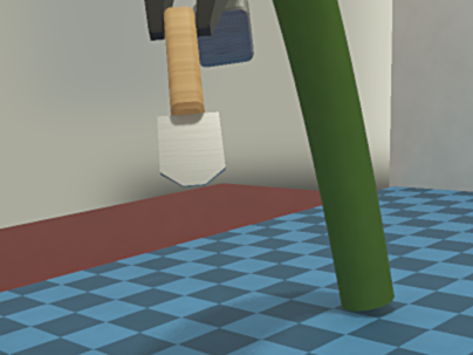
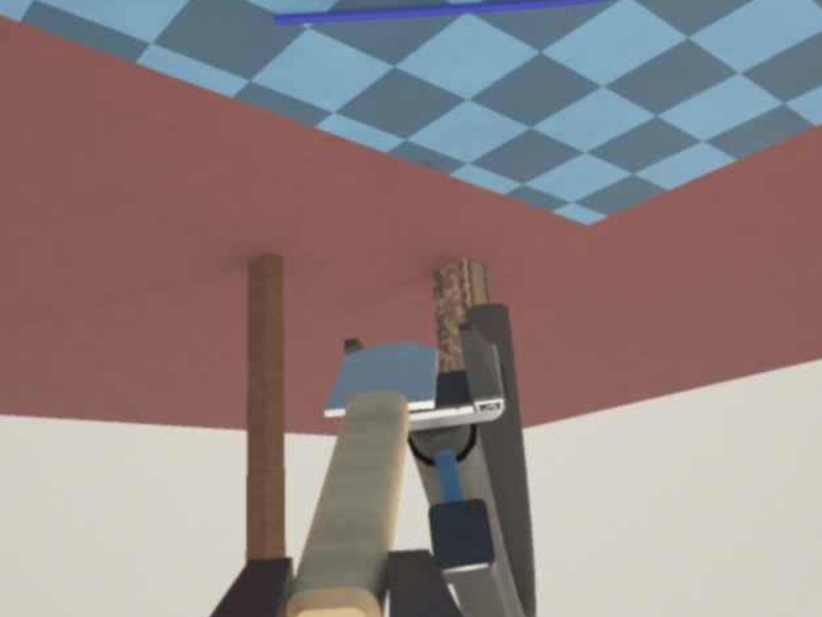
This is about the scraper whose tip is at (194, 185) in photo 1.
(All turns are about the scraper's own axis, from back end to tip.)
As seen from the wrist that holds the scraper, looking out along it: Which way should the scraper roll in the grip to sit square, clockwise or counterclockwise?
clockwise
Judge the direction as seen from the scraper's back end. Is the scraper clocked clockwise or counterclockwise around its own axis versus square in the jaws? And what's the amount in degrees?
5 deg counterclockwise
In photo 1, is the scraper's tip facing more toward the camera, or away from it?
toward
